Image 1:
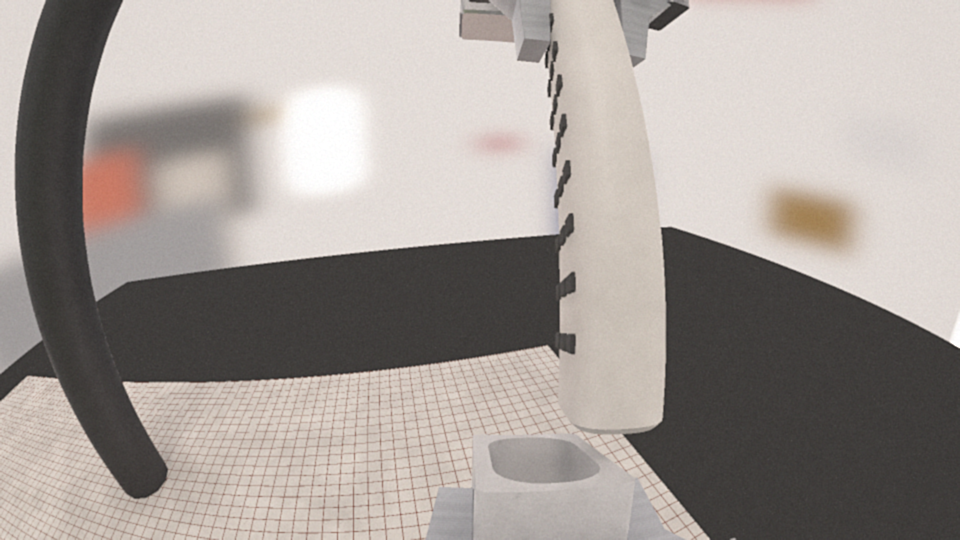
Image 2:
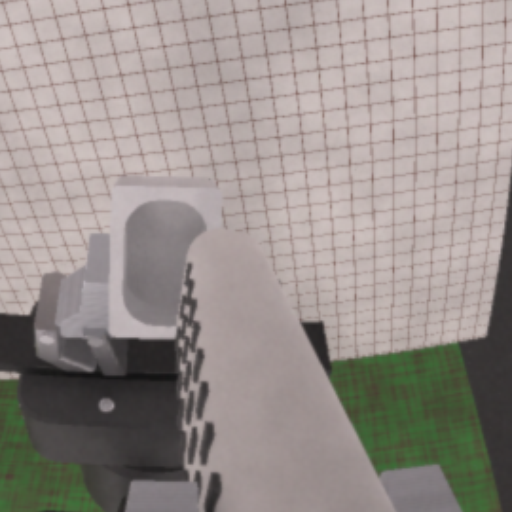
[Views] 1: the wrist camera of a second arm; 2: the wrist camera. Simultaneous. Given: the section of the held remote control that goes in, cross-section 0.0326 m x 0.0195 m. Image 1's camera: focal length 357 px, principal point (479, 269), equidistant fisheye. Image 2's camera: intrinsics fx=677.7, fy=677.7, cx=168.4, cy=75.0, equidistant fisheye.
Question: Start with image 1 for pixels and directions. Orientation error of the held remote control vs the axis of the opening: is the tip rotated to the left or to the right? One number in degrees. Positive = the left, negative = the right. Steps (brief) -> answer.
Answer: Tip at (604, 415)
50 mm back along its center line: (602, 199)
If it were straight, that would be at (600, 204)
The difference has a component of 1.4 px to the right
At about 4.05 px/mm, that's 1.4 / 4.05 = 0.3 mm
Its back end leans asin(0.3 / 50) = 0° that way
Answer: 0
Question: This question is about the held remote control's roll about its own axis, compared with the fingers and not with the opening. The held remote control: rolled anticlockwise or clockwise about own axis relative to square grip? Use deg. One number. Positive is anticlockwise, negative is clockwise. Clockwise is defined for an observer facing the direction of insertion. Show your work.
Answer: Across its tip, its midline runs from (568, 417) to (639, 413)
Square in the fingers, that would run from (569, 418) to (637, 412)
So it's rolled about 6° clockwise
Answer: -6
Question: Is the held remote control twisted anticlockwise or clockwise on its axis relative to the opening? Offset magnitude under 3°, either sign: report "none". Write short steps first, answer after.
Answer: Across its tip, its midline runs from (568, 417) to (639, 413)
Matched to the opening, that would run from (569, 418) to (637, 412)
So it's rolled about 6° clockwise
Answer: clockwise
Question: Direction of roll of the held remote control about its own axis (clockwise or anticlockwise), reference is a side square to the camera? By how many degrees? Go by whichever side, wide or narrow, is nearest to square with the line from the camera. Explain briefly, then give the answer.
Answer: Across its tip, its midline runs from (568, 417) to (639, 413)
Square to the camera, that would run from (568, 414) to (641, 415)
So it's rolled about 16° anticlockwise
Answer: anticlockwise, 16°
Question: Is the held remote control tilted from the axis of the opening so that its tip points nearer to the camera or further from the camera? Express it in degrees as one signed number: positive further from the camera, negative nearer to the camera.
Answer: 3
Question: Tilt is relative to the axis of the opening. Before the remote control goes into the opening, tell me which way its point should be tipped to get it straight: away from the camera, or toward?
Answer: Toward
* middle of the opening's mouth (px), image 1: (539, 455)
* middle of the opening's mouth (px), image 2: (164, 264)
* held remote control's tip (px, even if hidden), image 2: (219, 288)
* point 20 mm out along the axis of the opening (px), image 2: (165, 285)
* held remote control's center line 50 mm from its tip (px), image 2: (240, 374)
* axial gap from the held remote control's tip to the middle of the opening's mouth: 9.7 mm
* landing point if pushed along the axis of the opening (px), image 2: (216, 278)
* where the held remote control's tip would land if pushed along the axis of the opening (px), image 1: (602, 456)
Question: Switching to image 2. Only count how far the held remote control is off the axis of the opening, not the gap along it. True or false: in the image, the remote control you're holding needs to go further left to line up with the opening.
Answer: True
